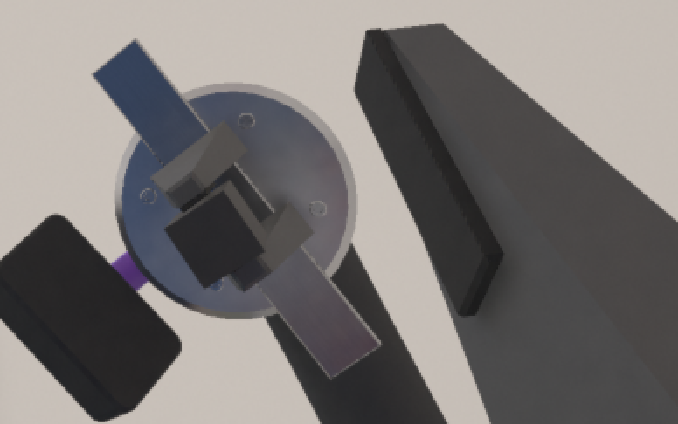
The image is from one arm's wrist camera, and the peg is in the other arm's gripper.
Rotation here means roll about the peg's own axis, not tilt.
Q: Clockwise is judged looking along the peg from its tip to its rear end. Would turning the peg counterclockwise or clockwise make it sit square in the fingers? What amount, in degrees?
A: 4 degrees counterclockwise
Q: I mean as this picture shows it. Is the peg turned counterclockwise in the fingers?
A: no
